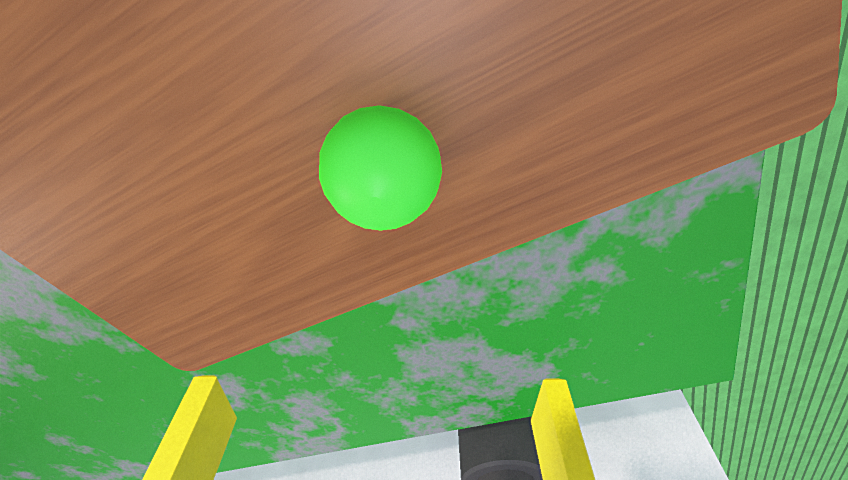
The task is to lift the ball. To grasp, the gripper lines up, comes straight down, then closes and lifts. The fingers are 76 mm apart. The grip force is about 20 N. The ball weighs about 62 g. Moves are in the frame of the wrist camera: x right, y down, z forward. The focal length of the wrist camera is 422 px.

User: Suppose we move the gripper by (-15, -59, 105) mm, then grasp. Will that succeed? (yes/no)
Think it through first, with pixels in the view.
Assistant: Open fingertips: (296, 198) and (449, 199)
Their height above the table: 32 mm
Way in: clear.
The fingers overlap it by 26 mm from their tips.
Width at the pads: 55 mm
Once gripped, the pads press on it about 15° from head-on.
Weight: about 62 g
Center of mass: (381, 169), 15 mm horizontally from the middle of where it's gripped
The pads can hold that.
Answer: yes
